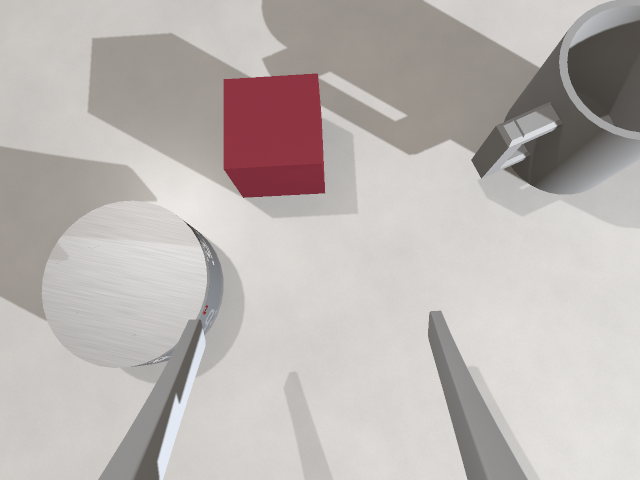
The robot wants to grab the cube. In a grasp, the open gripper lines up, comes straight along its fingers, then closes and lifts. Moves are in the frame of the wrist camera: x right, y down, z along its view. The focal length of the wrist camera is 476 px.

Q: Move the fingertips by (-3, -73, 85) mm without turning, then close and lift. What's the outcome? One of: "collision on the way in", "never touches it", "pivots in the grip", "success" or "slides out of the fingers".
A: success
